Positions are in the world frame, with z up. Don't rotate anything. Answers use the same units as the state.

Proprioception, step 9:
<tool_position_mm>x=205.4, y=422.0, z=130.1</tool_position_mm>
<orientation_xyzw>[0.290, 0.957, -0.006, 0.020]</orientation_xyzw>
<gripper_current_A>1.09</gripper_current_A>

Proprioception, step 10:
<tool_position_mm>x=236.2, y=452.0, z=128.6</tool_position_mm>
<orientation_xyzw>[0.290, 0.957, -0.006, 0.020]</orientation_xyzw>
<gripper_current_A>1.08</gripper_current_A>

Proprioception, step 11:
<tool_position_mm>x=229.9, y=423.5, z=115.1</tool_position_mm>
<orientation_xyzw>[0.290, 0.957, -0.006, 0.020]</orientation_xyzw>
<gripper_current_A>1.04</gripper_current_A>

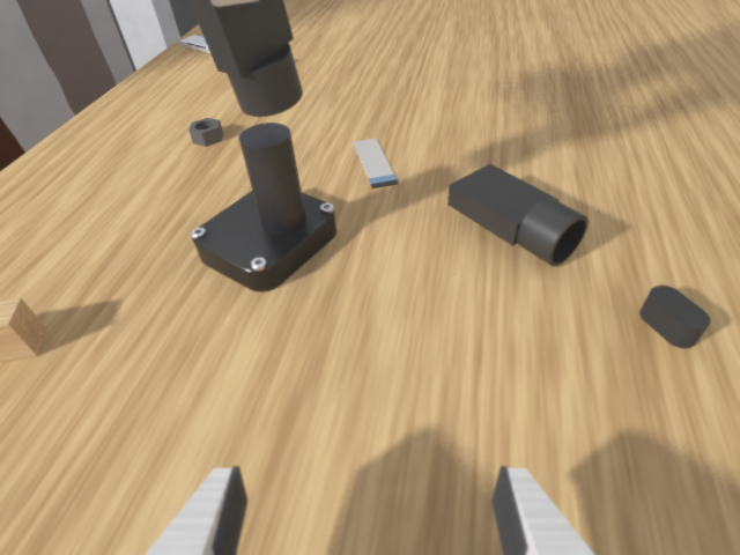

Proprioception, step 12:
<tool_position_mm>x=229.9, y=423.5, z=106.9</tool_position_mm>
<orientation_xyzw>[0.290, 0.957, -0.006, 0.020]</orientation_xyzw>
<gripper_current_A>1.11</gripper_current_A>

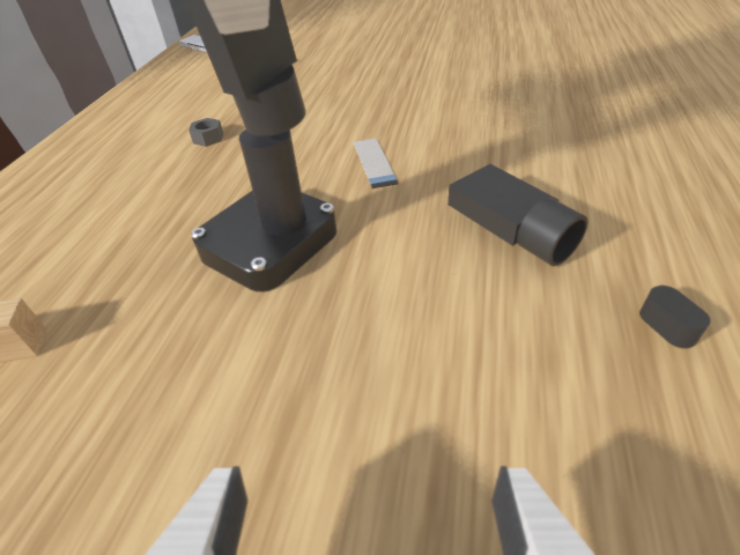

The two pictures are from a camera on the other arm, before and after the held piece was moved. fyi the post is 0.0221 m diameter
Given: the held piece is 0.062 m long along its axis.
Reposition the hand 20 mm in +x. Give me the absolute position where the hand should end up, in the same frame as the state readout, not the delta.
x=249.9, y=423.5, z=106.9
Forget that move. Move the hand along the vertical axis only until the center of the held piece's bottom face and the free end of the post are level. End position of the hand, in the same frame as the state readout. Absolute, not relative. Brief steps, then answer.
Now at x=229.9, y=423.5, z=106.9
Move by x=0.0, y=0.0, z=-6.5
x: 229.9 + 0.0 = 229.9
y: 423.5 + 0.0 = 423.5
z: 106.9 - 6.5 = 100.4
Answer: x=229.9, y=423.5, z=100.4
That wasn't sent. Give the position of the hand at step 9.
x=205.4, y=422.0, z=130.1
